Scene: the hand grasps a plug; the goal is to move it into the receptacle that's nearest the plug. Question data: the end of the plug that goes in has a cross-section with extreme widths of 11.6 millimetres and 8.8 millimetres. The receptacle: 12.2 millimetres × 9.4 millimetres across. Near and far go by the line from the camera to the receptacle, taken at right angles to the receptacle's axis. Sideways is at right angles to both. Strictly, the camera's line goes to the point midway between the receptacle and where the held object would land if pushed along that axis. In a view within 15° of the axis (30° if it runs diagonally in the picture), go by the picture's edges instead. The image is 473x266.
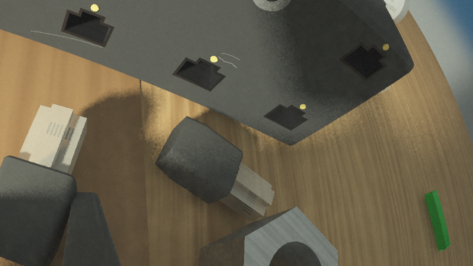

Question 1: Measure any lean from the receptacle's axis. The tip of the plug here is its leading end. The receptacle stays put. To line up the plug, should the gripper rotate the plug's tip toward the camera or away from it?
Rotate the tip 4° away from the camera.

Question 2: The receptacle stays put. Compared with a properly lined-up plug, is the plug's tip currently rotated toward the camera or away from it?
The tip is rotated 4° toward the camera.

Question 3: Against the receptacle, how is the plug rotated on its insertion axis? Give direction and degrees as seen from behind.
Anticlockwise 13°

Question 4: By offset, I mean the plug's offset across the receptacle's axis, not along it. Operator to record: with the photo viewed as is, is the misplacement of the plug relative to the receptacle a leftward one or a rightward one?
Rightward

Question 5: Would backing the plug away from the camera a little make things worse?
Yes

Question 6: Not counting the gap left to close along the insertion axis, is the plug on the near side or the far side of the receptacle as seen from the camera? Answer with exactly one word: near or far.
far

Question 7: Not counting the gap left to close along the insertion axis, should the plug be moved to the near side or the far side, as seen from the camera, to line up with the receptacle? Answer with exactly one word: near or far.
near

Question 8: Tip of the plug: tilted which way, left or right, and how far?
3° to the right

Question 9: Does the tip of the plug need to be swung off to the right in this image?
No.
